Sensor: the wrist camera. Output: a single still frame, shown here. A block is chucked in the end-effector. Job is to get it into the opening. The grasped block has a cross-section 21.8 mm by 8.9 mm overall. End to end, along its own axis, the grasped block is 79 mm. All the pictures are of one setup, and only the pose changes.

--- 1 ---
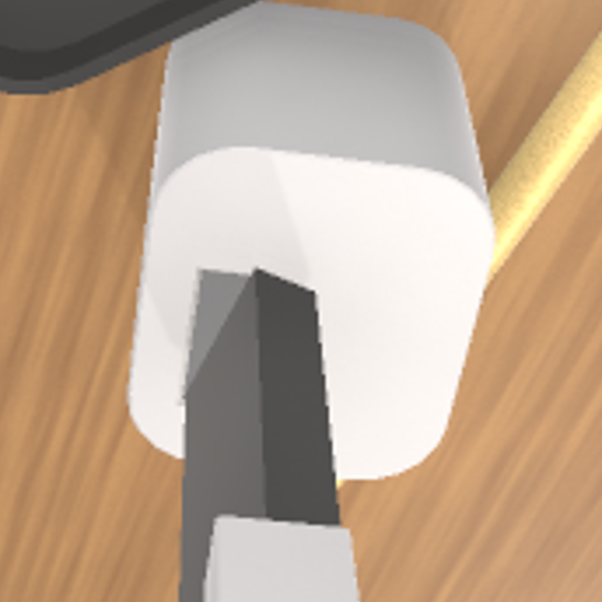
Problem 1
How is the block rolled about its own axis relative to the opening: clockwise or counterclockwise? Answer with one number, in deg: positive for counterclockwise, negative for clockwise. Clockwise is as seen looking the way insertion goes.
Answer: -17.7
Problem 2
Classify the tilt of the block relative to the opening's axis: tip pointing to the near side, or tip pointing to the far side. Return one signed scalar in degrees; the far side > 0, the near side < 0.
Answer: 6.2
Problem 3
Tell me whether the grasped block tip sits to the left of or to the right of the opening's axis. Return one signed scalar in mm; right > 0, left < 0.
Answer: 3.1

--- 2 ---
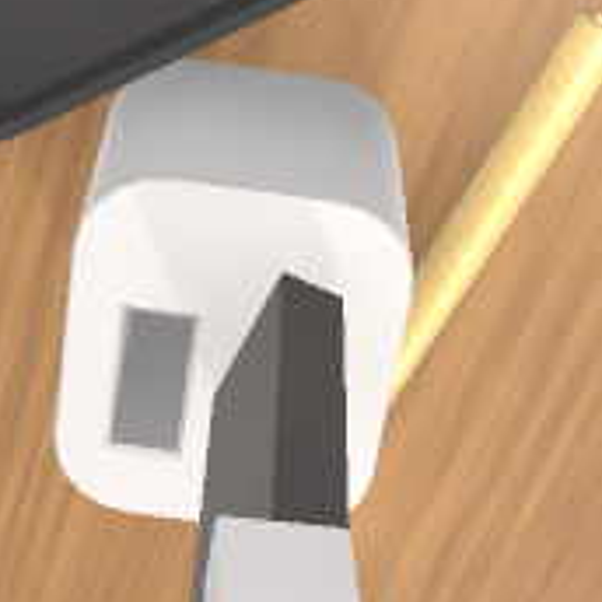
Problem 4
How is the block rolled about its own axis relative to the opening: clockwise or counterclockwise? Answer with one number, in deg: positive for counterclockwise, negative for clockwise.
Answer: -17.4
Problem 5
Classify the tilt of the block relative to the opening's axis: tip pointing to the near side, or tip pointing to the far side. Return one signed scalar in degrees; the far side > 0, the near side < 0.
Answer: 0.1
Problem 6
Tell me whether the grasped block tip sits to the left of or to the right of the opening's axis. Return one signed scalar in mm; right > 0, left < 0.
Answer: 16.6

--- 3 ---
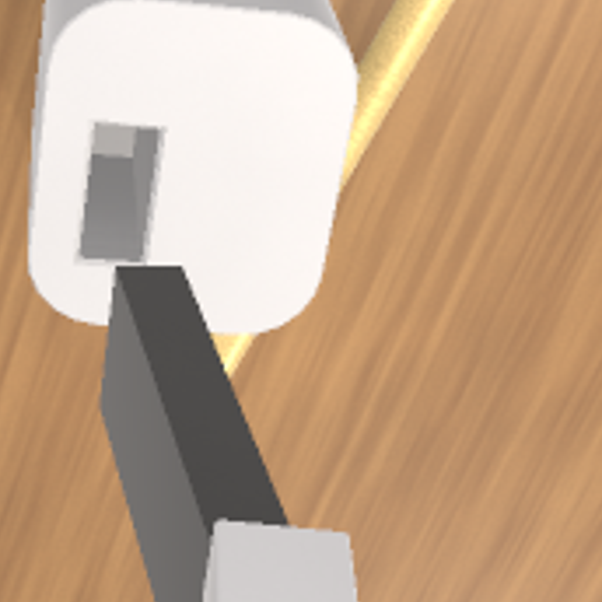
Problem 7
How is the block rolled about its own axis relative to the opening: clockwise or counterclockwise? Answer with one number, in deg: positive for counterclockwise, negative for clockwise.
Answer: 0.7
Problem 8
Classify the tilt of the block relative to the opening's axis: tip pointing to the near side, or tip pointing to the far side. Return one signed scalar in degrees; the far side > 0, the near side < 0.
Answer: -1.4
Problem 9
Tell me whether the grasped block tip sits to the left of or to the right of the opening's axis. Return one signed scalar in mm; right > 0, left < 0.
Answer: 1.4

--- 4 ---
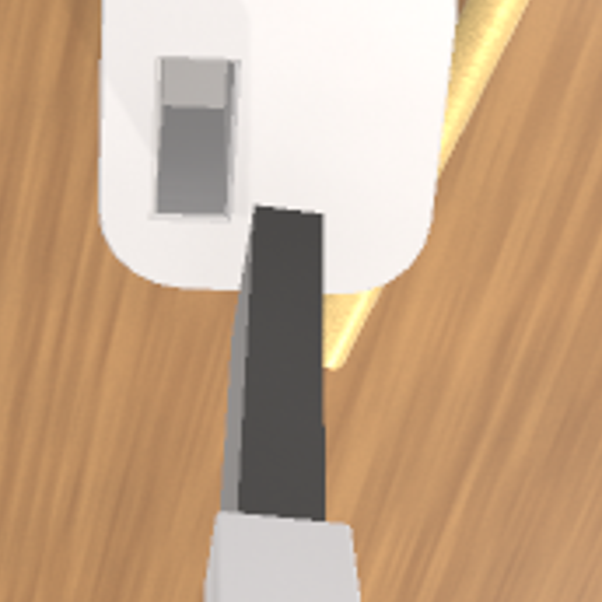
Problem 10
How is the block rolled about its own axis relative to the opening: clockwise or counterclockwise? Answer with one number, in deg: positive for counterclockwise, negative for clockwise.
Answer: -4.5
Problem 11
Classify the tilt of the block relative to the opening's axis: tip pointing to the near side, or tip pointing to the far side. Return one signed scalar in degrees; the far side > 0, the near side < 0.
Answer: -9.0
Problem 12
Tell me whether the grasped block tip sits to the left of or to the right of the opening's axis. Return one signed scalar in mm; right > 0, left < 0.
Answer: 10.4

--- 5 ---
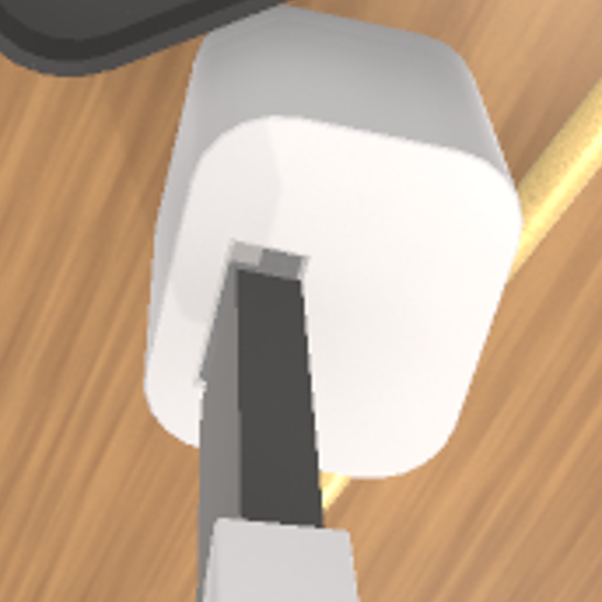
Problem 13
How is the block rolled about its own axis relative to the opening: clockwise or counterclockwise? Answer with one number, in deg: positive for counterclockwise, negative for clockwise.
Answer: 0.0
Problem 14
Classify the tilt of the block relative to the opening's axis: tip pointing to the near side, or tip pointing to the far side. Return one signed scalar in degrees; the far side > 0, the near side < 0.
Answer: 0.1
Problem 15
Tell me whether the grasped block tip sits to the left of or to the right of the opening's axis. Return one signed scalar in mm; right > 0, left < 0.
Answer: 0.0

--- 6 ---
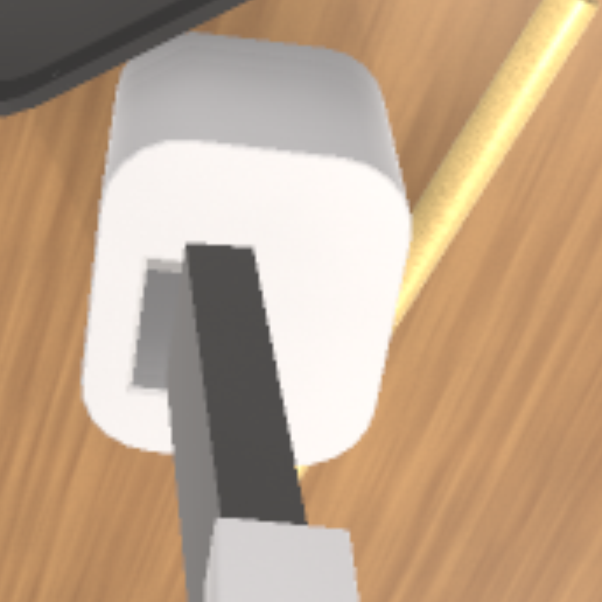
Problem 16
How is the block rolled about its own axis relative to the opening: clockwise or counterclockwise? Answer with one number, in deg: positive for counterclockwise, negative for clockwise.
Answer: 0.0
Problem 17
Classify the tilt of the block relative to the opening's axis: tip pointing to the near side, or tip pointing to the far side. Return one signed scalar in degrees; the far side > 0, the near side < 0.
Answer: -3.8
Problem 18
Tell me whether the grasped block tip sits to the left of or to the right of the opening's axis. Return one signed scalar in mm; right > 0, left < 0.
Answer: 5.1

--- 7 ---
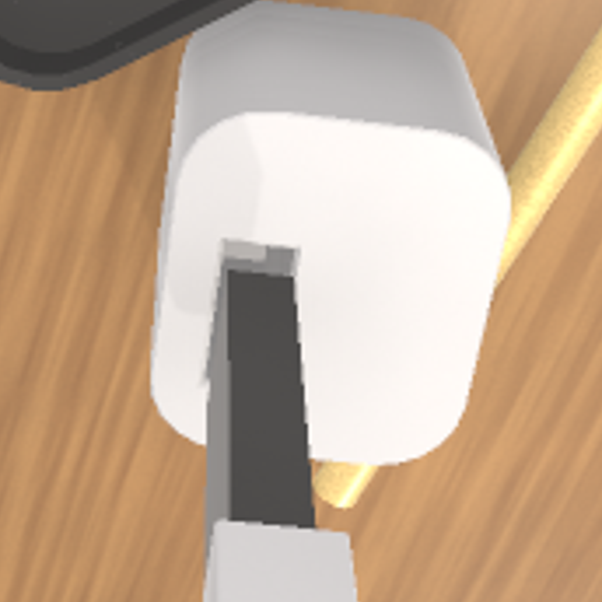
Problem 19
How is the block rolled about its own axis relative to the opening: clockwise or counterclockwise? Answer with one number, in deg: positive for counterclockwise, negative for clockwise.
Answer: 0.0
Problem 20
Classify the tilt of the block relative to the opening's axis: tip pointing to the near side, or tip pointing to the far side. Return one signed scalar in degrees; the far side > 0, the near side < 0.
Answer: 0.0
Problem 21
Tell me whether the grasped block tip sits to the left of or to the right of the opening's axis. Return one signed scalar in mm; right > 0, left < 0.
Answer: 0.0
